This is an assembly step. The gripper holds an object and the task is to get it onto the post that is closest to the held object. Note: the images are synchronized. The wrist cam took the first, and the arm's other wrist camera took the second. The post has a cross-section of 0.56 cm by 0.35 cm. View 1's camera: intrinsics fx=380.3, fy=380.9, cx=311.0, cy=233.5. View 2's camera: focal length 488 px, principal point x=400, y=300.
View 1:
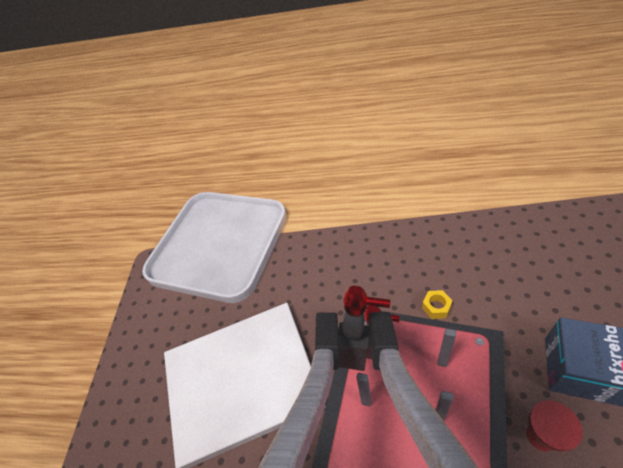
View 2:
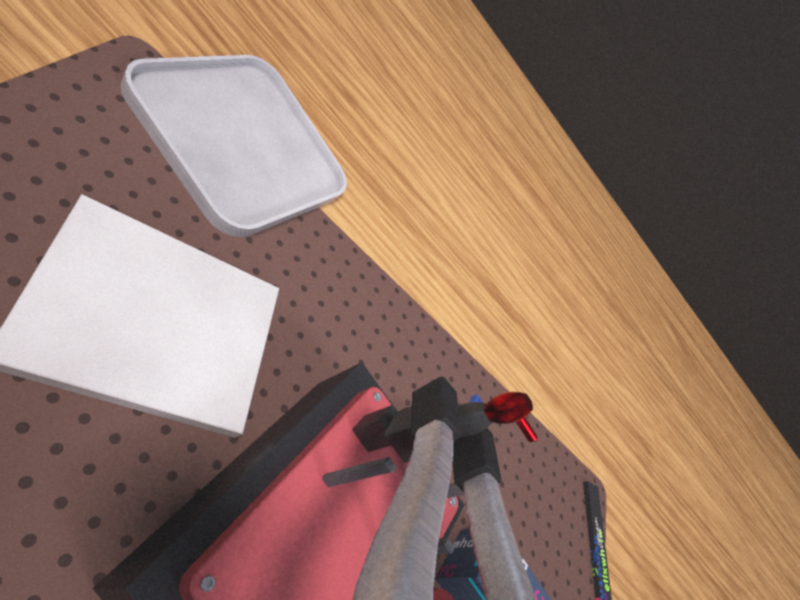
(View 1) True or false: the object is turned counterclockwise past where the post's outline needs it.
True
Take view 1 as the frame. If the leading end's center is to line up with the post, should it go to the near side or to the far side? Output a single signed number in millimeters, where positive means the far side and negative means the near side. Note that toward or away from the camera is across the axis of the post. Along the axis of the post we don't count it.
-7.5
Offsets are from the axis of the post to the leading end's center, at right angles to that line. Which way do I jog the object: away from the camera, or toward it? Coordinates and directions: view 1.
toward
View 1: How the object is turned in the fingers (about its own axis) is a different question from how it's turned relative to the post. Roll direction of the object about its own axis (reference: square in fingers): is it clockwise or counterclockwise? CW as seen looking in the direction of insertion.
clockwise
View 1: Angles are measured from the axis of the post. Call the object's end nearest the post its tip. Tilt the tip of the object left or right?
Right
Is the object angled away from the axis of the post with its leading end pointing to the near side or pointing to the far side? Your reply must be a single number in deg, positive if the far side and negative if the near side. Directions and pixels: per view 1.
-6
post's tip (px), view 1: x=362, y=376
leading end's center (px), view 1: x=351, y=358
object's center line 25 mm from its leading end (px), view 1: x=353, y=329
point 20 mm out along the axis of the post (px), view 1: x=359, y=360
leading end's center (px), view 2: x=399, y=438
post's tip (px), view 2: x=391, y=464
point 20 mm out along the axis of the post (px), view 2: x=429, y=454
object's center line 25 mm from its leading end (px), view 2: x=455, y=422
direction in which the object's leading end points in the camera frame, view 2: [-0.76, 0.37, 0.53]
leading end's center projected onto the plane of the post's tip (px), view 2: x=390, y=441
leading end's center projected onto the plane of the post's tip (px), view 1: x=352, y=362
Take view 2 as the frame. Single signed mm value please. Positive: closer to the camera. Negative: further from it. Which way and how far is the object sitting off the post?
-2.1
